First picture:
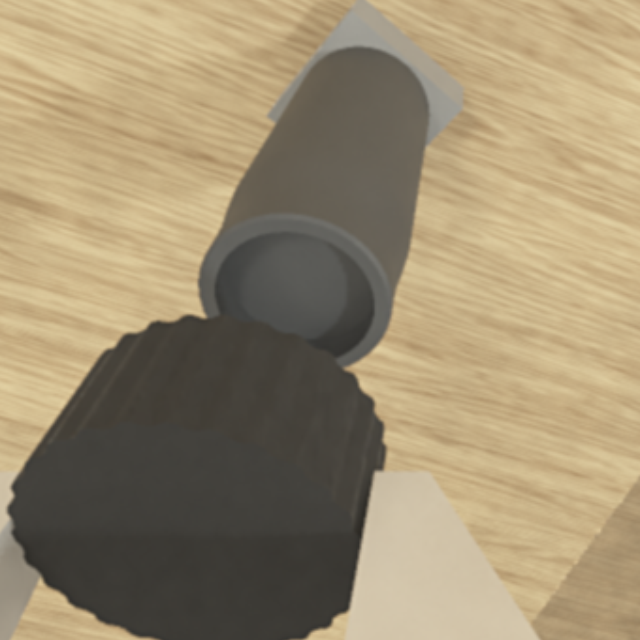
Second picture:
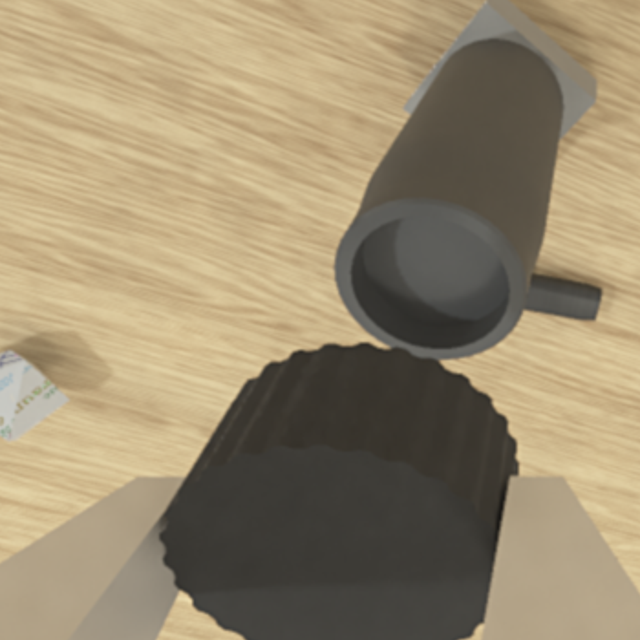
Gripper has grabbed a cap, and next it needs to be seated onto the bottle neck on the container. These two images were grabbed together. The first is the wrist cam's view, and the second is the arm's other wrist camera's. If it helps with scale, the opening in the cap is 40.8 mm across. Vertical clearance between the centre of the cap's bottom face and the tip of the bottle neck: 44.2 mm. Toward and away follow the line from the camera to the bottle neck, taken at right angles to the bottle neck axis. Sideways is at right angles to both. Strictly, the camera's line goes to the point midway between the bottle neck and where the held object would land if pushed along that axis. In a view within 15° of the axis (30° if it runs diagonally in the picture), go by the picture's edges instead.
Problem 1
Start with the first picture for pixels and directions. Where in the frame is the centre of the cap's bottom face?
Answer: (237, 435)

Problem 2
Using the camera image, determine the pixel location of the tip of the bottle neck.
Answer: (295, 301)

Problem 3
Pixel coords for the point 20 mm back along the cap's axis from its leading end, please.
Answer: (193, 543)

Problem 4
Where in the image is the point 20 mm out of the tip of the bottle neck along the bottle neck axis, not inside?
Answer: (273, 361)

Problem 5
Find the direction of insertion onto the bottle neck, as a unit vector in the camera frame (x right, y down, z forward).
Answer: [0.00, -0.53, 0.85]

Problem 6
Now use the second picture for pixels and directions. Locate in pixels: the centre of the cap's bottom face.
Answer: (375, 458)

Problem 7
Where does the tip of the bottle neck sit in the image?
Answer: (430, 286)

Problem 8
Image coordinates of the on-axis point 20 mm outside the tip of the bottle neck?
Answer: (408, 345)

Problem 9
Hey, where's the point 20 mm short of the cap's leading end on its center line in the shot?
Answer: (341, 561)

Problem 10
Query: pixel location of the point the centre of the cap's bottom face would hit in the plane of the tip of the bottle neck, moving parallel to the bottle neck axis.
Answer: (431, 304)

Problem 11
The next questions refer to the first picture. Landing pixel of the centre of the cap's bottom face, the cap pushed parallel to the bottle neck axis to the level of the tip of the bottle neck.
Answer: (295, 283)

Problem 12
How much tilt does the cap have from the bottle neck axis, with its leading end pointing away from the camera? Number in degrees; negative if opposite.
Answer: -2

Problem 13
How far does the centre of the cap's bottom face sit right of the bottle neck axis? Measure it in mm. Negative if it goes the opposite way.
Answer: -1.3

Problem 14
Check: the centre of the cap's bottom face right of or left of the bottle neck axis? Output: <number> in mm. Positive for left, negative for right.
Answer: 1.3

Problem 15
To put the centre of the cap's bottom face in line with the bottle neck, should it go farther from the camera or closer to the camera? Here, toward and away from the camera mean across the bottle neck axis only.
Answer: Farther

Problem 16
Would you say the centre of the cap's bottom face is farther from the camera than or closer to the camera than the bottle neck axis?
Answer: Closer
